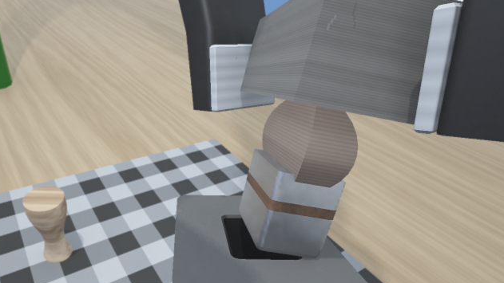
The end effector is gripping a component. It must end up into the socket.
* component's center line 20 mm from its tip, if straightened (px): (283, 150)
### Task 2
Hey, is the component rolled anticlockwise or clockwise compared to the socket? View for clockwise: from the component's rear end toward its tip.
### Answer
anticlockwise
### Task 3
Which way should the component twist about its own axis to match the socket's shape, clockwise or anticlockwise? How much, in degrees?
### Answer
clockwise, 2°
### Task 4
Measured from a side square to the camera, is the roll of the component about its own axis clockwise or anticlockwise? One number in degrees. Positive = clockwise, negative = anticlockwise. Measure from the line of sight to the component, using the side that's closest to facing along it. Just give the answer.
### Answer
-23
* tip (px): (273, 232)
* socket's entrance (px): (256, 234)
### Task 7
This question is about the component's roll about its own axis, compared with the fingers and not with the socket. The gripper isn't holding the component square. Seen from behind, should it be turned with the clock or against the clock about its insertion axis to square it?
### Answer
It should be turned against the clock.
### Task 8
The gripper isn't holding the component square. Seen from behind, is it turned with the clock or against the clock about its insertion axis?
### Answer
It's turned with the clock.
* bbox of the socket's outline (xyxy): [222, 215, 301, 258]
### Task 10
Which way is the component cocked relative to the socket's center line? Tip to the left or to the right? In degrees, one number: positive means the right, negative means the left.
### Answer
-9
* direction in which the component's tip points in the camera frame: [-0.18, 0.93, 0.31]
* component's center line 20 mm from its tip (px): (298, 152)
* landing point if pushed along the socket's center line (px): (273, 237)
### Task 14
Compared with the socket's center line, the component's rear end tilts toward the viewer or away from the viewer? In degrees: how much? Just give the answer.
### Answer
away, 3°
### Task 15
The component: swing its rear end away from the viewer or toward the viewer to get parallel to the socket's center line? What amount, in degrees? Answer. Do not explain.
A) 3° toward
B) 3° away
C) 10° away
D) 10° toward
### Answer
A
